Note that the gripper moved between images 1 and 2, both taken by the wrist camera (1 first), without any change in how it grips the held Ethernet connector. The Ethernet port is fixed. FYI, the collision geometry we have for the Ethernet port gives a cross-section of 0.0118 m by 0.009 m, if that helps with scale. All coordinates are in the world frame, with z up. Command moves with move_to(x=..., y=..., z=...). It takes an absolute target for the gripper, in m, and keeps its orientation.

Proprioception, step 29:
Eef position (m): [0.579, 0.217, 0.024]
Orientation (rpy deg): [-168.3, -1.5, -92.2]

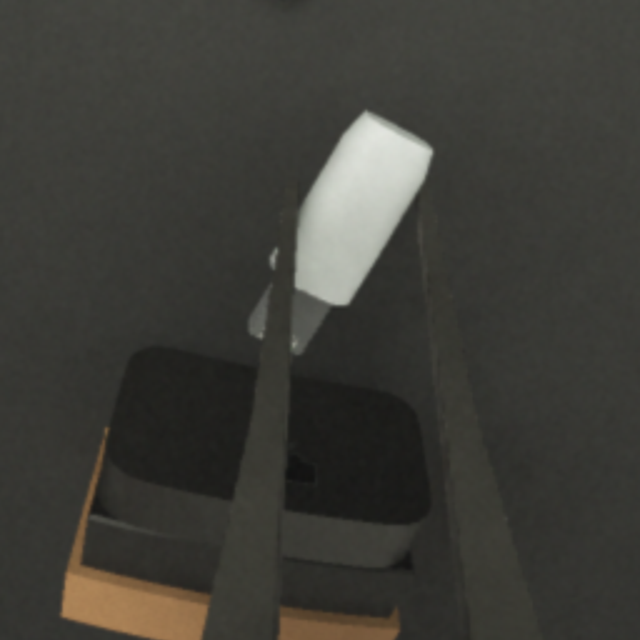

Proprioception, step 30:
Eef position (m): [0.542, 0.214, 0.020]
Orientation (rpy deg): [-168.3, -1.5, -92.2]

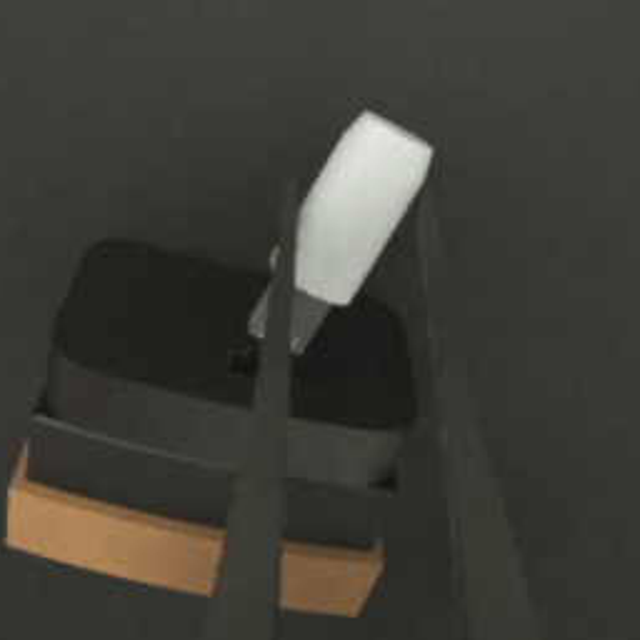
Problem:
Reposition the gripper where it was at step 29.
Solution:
move_to(x=0.579, y=0.217, z=0.024)
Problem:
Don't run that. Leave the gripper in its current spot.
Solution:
move_to(x=0.542, y=0.214, z=0.020)
